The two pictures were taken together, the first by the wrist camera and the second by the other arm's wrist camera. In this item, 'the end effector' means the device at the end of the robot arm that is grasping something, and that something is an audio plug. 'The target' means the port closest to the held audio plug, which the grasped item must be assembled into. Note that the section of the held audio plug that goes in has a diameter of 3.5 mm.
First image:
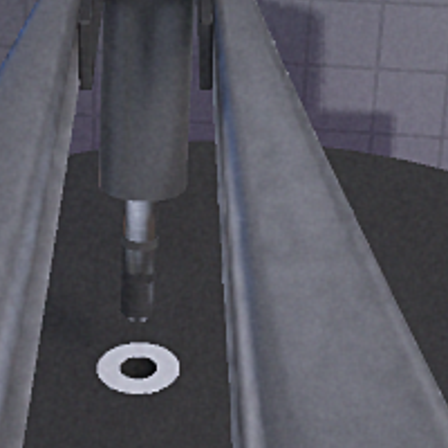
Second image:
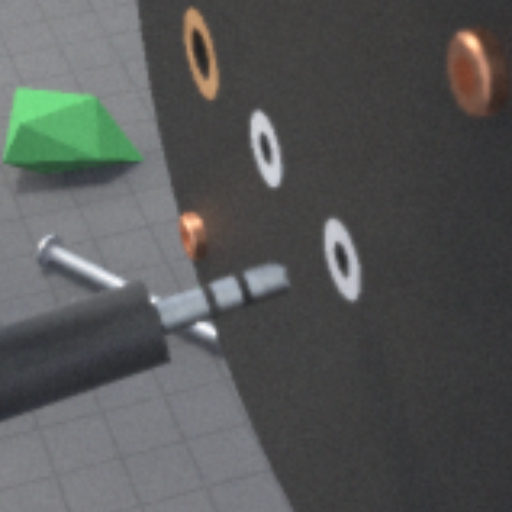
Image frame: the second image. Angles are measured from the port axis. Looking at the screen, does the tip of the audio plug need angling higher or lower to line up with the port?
Lower
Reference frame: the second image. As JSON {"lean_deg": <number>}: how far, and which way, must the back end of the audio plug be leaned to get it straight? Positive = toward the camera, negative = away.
{"lean_deg": 6}
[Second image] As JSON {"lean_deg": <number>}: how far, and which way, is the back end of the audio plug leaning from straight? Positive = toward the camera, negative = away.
{"lean_deg": -6}
